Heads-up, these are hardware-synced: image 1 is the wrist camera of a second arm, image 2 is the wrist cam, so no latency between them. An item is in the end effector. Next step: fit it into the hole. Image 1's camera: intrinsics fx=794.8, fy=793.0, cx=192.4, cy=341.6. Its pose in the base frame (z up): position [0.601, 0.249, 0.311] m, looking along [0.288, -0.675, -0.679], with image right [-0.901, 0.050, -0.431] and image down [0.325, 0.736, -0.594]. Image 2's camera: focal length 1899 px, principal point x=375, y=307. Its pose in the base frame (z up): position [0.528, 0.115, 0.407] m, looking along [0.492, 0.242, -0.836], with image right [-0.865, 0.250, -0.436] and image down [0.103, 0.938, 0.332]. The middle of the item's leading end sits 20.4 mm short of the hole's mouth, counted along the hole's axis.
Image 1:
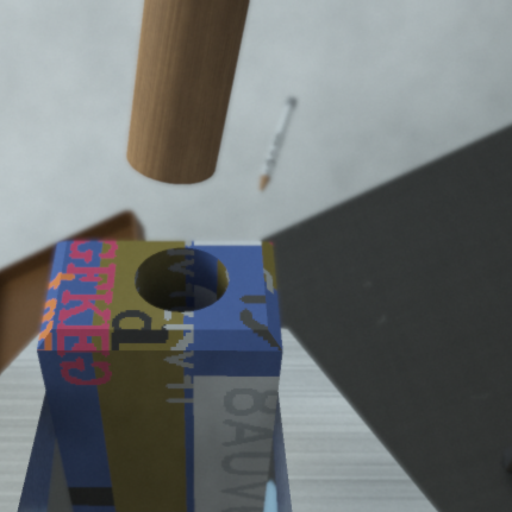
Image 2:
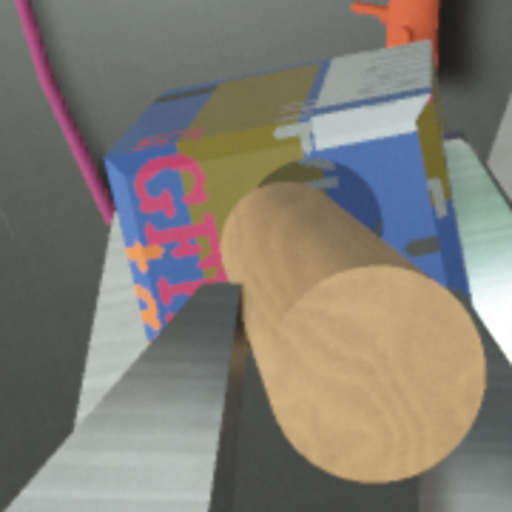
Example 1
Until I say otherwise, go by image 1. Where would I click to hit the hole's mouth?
x=181, y=278
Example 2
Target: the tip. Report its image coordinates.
x=171, y=160
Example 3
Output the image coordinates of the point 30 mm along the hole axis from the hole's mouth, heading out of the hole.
x=178, y=110
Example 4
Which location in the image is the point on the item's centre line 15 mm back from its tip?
x=187, y=58
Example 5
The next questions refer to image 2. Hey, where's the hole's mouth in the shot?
x=314, y=225
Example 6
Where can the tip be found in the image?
x=285, y=246
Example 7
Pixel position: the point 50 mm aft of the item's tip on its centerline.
x=332, y=312
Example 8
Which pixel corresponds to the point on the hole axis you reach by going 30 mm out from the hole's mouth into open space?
x=296, y=293
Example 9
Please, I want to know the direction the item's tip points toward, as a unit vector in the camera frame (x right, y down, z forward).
[-0.12, -0.13, 0.99]
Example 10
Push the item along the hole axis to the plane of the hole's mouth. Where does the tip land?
x=299, y=204
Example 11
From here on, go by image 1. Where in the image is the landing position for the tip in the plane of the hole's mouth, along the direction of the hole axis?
x=174, y=267
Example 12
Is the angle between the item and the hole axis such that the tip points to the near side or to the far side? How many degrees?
Near side, 5°
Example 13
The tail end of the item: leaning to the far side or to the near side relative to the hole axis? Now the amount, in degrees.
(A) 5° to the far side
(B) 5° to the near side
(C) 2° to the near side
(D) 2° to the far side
A
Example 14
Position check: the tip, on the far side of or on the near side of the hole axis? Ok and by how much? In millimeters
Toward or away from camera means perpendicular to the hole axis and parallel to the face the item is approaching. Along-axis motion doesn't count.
Far side, 3 mm
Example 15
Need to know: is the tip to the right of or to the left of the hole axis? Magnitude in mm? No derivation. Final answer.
Left, 1 mm
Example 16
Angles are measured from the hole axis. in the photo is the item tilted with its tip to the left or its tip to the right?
left
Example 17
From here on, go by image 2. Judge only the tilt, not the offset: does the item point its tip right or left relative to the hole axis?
Left
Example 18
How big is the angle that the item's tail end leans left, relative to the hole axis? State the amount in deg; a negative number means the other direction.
-8
